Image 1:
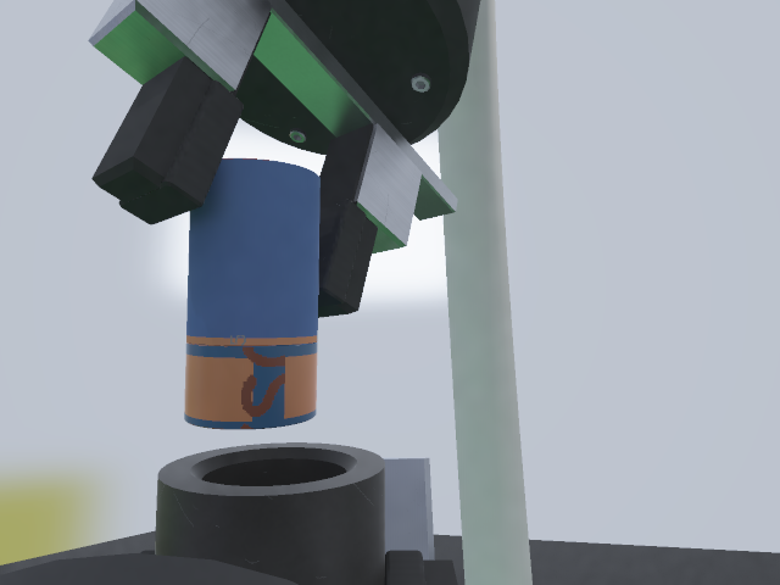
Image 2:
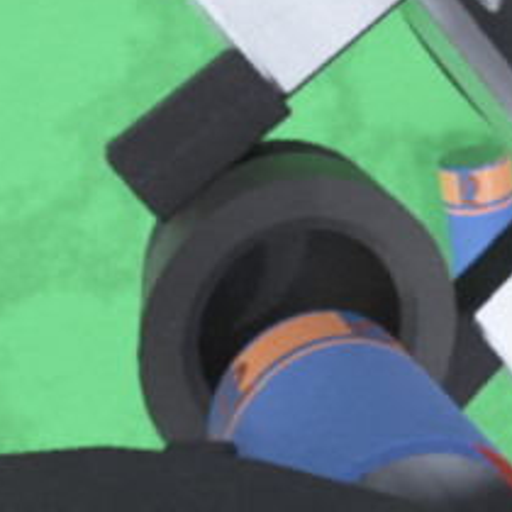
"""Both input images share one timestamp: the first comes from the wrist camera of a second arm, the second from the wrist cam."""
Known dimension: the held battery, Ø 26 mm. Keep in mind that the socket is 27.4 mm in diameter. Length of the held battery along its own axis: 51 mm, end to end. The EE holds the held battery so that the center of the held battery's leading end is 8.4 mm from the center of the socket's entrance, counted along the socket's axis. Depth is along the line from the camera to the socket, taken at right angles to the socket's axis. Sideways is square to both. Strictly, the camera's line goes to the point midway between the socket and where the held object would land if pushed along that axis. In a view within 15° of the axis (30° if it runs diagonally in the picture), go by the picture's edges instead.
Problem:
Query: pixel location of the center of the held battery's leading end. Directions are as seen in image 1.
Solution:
(252, 416)
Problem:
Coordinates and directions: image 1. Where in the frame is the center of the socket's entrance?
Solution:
(276, 463)
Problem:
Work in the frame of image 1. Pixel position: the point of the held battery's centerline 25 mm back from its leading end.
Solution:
(254, 294)
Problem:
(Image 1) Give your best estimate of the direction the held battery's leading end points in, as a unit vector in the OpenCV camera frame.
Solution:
[-0.01, 1.00, -0.04]
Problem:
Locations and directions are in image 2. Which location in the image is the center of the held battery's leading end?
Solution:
(314, 414)
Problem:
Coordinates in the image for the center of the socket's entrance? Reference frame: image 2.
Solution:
(305, 334)
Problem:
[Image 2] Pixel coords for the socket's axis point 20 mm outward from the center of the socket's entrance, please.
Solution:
(326, 384)
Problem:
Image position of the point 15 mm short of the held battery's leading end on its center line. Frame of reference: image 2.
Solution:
(336, 455)
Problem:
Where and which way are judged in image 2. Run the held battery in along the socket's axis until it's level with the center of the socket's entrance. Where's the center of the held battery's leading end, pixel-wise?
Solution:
(306, 391)
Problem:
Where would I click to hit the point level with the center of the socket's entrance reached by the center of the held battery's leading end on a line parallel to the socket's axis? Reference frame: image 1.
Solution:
(251, 458)
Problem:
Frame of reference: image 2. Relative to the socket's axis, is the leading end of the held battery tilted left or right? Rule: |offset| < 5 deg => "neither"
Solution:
neither
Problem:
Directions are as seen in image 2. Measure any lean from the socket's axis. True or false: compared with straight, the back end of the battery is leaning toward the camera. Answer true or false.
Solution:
true
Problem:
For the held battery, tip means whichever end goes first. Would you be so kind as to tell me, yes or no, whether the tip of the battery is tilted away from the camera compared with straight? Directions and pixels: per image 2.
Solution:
Yes
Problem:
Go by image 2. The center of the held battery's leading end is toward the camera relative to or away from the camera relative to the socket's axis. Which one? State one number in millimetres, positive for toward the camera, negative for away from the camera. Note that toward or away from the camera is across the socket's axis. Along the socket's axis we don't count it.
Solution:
-7
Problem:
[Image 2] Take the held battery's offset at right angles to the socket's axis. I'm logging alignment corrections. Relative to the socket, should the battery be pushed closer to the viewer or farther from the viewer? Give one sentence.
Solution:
It should be pushed closer to the viewer.
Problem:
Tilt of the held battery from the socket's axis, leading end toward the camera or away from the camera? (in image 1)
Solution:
away
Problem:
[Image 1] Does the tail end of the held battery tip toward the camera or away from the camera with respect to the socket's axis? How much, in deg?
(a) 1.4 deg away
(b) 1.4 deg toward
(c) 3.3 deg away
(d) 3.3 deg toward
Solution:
d
